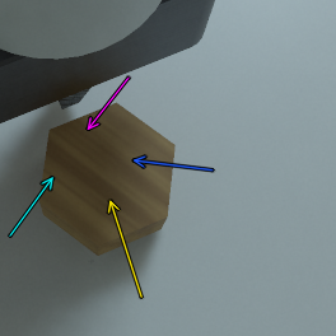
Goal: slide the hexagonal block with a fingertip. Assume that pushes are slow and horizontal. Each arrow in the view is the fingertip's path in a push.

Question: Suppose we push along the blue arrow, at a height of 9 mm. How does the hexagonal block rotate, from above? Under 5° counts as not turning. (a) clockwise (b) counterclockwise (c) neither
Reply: b
